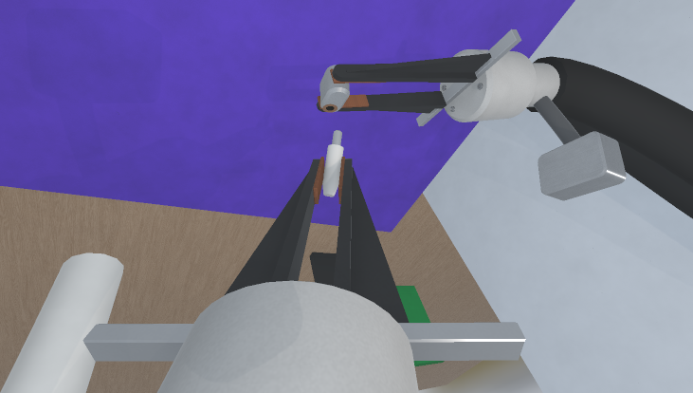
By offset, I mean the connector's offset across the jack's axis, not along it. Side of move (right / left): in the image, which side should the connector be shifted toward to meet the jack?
Left
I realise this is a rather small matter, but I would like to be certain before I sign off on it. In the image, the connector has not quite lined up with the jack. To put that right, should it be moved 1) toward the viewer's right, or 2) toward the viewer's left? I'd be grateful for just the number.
2
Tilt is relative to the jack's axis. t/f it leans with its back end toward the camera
false
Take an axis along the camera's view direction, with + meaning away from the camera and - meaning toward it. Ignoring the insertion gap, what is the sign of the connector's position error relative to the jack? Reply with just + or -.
-
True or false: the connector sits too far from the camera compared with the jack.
False
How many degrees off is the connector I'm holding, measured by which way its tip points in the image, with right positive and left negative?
10°
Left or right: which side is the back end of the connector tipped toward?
Left
